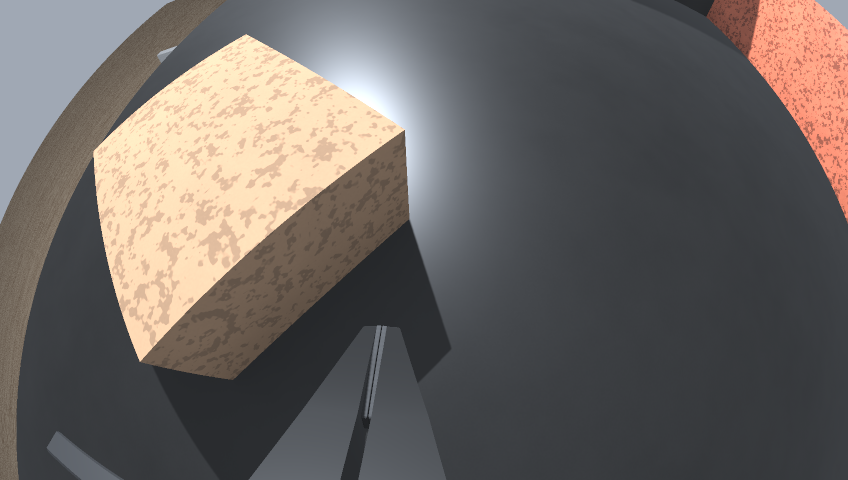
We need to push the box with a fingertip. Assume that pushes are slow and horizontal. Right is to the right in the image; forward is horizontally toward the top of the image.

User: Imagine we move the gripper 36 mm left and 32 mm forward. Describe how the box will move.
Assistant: It slides along with almost no turn.

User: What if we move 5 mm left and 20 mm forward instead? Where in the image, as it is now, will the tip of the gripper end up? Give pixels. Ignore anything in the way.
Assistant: (367, 260)

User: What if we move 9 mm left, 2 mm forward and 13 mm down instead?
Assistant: (357, 333)
